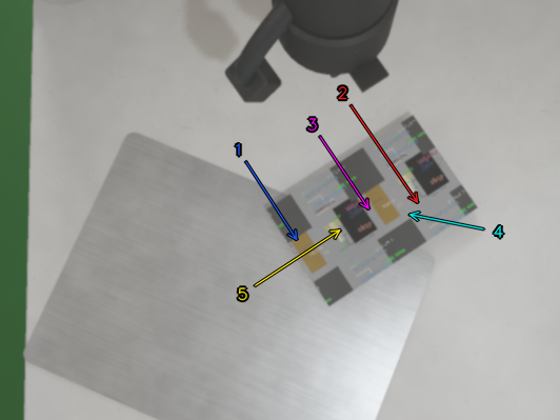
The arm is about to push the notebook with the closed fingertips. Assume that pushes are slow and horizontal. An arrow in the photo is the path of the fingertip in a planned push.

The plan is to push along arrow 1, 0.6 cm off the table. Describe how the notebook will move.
It slides, and turns counterclockwise by about 20° (seen from above).

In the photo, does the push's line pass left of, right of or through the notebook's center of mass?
Left of it

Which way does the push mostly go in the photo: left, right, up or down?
down

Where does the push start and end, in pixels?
From (246, 161) to (296, 239)
